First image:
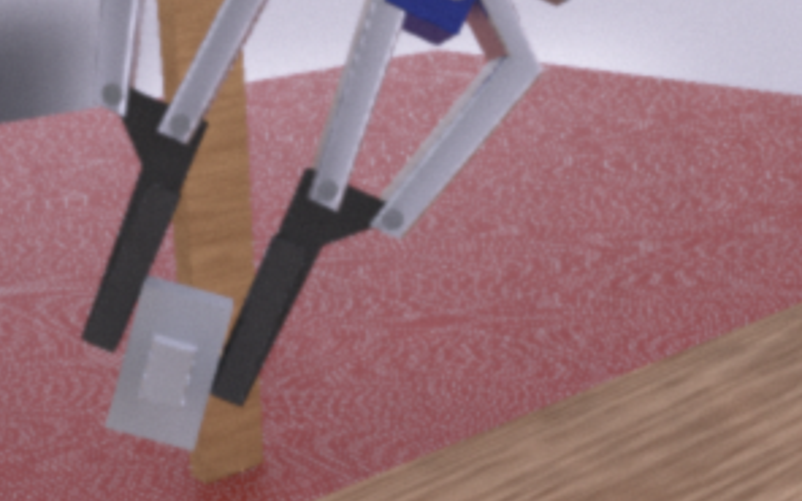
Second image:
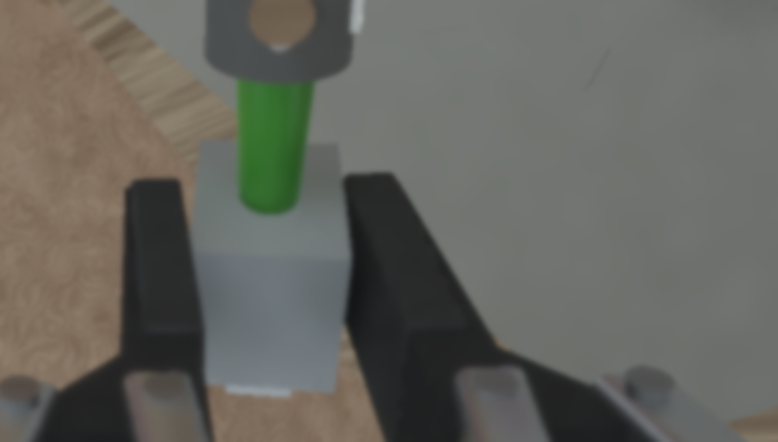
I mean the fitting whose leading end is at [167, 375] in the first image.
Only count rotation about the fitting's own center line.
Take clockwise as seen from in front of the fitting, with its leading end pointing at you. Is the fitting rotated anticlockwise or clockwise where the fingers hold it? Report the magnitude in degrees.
Anticlockwise, 8°
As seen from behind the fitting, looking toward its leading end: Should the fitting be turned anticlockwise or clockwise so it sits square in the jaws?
Anticlockwise
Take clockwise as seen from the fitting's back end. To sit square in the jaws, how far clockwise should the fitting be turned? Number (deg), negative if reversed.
-8
